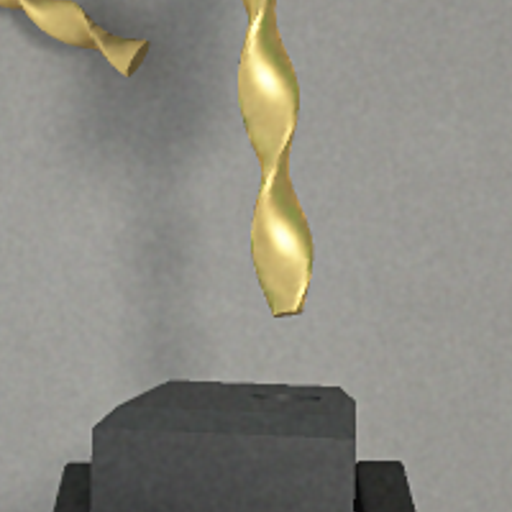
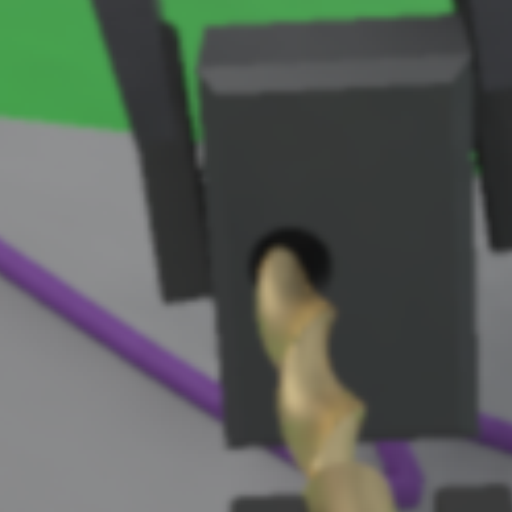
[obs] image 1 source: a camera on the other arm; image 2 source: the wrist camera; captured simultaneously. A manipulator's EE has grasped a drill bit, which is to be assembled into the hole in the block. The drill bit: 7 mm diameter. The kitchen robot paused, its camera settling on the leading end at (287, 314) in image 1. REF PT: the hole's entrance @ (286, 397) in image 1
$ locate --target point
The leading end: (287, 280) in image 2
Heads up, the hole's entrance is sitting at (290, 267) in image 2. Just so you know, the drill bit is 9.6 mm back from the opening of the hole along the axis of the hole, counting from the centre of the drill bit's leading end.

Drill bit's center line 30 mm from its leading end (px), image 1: (265, 50)
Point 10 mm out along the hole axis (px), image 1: (289, 309)
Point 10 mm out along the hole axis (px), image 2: (289, 304)
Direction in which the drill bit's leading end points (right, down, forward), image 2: [-0.15, -0.47, 0.87]
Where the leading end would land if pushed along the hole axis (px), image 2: (289, 245)
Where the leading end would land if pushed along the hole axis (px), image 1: (285, 399)

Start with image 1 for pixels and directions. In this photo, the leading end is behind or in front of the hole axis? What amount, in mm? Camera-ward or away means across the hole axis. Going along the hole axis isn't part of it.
In front, 2 mm

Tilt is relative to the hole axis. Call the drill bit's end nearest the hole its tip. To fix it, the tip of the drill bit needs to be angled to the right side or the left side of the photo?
It needs to be angled to the left side.

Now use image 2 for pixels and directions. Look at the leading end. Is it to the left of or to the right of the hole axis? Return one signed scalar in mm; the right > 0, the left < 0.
0
